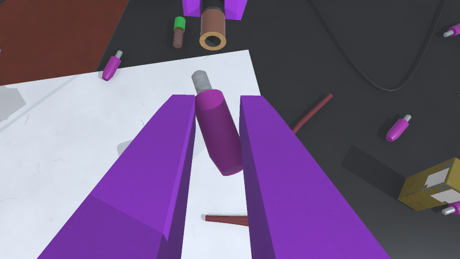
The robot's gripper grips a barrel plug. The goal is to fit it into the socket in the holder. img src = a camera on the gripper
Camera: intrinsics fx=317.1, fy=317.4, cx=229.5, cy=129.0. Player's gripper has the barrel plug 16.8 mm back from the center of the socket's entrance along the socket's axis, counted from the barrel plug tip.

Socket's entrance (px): (212, 41)
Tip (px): (198, 73)
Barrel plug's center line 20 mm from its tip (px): (215, 121)
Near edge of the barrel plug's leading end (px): (198, 70)
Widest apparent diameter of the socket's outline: 16 px
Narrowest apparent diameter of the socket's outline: 11 px
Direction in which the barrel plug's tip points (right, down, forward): [-0.32, -0.86, 0.40]
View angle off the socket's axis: 48 deg
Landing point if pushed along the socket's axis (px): (199, 37)
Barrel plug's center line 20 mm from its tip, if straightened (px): (196, 124)
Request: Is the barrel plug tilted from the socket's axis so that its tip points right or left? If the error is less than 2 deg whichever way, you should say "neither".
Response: Left
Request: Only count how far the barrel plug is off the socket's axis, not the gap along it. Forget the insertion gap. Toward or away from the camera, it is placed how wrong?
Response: Too much toward the camera
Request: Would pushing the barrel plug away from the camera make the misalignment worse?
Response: No
